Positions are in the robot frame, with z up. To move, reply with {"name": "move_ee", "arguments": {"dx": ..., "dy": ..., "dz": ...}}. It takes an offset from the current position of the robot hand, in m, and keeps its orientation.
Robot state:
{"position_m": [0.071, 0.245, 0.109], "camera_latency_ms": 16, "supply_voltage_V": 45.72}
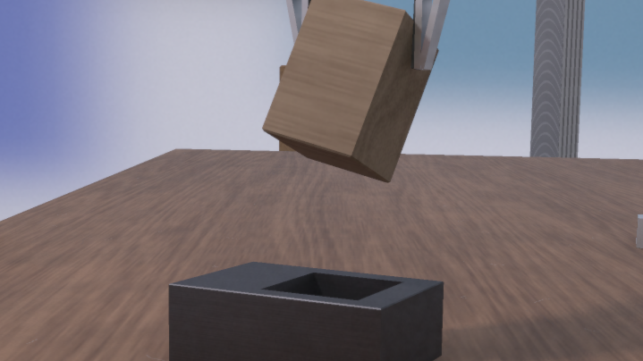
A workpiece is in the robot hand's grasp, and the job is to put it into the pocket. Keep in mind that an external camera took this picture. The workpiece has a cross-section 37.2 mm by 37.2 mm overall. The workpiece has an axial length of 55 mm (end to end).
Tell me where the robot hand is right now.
[0.071, 0.245, 0.109]

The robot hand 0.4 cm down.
{"name": "move_ee", "arguments": {"dx": 0.000, "dy": 0.000, "dz": -0.004}}
